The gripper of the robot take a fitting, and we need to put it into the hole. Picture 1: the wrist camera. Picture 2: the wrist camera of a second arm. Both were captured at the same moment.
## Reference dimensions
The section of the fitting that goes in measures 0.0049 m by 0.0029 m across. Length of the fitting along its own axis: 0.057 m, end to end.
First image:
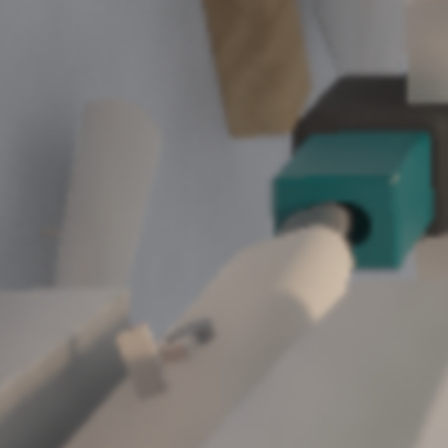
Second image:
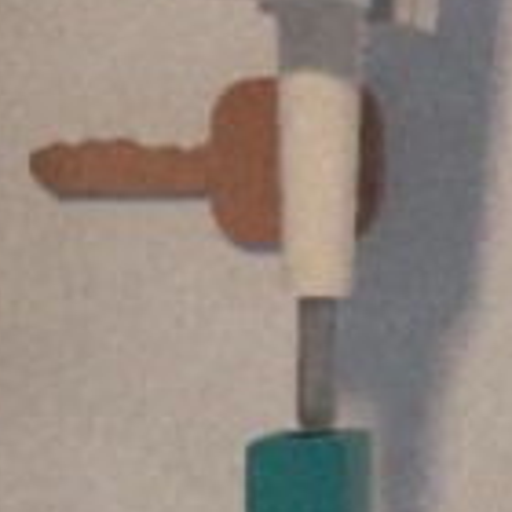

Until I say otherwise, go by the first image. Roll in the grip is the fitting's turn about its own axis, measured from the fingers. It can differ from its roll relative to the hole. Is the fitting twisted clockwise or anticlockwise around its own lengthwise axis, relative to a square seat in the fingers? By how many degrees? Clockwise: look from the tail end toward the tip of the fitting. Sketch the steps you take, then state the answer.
Across its tip, its midline runs from x=309, y=208 to x=322, y=245
Square in the fingers, that would run from x=315, y=207 to x=316, y=246
So it's rolled about 17° anticlockwise
So: 17° anticlockwise

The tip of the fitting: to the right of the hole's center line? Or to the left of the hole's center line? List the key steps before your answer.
Tip at x=315, y=226, hole at x=335, y=225
Gap along the axis ≈ 0.7 mm
Pushed straight in, it lands at x=318, y=223
Its miss has a component of 16.8 px to the left
Scale that way ≈ 13.8 px/mm
Offset = 16.8 / 13.8 = 1.2 mm
So: left

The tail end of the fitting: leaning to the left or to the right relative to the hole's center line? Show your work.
Tip at x=315, y=226
30 mm back along its center line: x=225, y=373
If it were straight, that would be at x=192, y=385
The difference has a component of 33.0 px to the right
At about 16.53 px/mm, that's 33.0 / 16.53 = 2.0 mm
Its tail end leans asin(2.0 / 30) = 4° that way, so its tip points to the left
So: right

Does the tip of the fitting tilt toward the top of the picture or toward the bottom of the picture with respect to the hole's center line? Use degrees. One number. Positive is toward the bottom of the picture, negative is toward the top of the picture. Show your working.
Tip at x=315, y=226
30 mm back along its center line: x=225, y=373
If it were straight, that would be at x=192, y=385
The difference has a component of 11.6 px toward the top of the picture
At about 15.87 px/mm, that's 11.6 / 15.87 = 0.7 mm
Its tail end leans asin(0.7 / 30) = 1° that way, so its tip points toward the bottom of the picture
So: 1

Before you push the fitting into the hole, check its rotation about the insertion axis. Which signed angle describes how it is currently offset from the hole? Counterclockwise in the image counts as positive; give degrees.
+17°

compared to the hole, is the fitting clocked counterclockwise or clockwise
counterclockwise

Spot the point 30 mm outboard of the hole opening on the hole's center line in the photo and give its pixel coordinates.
x=216, y=383

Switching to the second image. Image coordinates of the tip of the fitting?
x=316, y=423

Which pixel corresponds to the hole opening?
x=309, y=434

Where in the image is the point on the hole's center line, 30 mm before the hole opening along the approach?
x=310, y=42

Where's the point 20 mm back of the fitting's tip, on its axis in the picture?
x=318, y=164

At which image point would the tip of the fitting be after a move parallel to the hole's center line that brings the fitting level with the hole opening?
x=316, y=432
